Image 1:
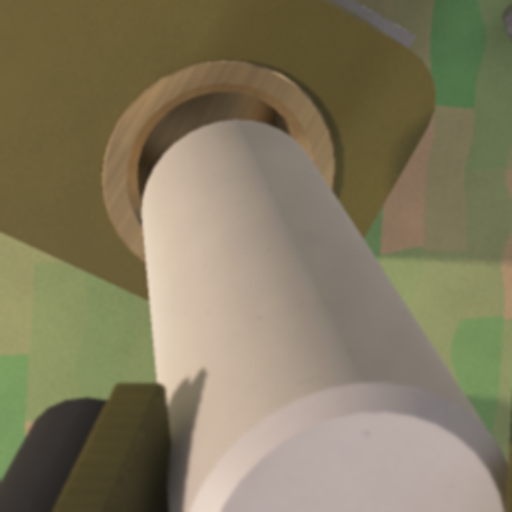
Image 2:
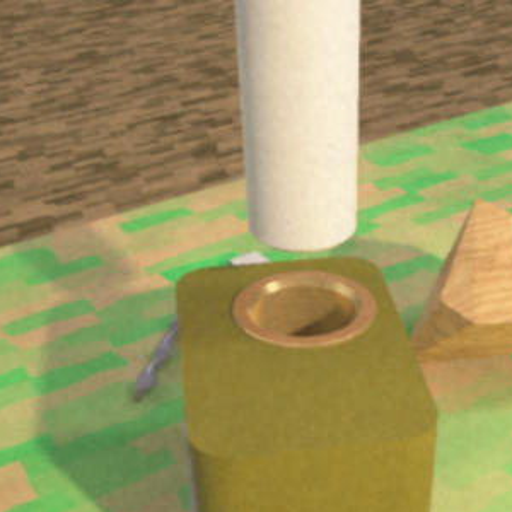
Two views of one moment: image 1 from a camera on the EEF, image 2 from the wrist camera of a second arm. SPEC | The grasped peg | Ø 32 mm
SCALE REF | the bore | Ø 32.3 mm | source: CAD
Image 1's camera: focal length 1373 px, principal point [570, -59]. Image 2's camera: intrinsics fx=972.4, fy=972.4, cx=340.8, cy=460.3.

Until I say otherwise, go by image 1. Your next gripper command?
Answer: It's lined up and straight, so push it straight in.
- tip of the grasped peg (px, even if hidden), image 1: [233, 204]
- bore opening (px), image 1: [222, 173]
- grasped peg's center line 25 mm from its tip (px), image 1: [246, 242]
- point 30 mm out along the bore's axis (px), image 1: [235, 211]
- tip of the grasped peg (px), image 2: [302, 230]
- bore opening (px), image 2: [304, 305]
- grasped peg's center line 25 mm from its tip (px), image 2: [300, 149]
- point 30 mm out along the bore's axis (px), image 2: [302, 217]
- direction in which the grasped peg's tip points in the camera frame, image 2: [0.00, 0.77, 0.64]
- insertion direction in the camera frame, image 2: [-0.01, 0.77, 0.64]
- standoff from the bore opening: 25.6 mm
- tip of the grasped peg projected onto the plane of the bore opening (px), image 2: [304, 305]
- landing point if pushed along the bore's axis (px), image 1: [222, 172]

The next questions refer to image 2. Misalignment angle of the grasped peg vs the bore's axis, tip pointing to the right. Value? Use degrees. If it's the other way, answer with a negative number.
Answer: 0

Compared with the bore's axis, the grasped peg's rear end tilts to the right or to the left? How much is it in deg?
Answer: 0°
